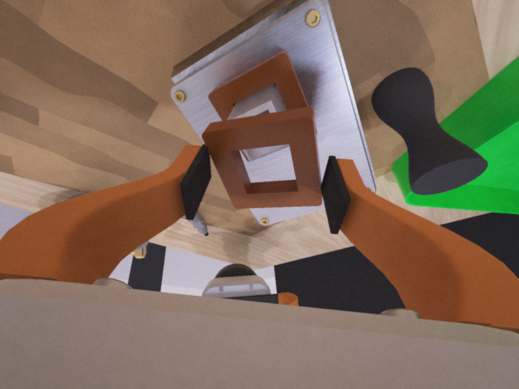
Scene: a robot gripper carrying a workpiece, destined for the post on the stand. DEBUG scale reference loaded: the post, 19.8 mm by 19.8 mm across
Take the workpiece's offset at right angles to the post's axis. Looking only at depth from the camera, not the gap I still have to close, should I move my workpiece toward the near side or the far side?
Toward the near side.

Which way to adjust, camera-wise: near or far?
Near.

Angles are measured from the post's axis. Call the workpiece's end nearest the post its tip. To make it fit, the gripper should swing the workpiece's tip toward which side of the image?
Left

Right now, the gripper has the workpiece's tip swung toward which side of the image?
Right

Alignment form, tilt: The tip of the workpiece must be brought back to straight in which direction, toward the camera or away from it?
The tip must be brought back 5° away from the camera.

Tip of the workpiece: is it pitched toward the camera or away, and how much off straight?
Toward, 5°

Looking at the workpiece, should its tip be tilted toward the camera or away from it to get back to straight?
away

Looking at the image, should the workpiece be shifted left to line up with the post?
Yes

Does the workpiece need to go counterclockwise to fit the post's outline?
Yes

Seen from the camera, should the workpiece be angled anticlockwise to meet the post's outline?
Yes

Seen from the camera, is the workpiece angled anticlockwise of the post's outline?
No

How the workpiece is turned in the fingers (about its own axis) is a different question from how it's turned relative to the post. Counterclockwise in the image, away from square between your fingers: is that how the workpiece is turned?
Yes

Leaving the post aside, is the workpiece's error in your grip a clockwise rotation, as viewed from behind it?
No
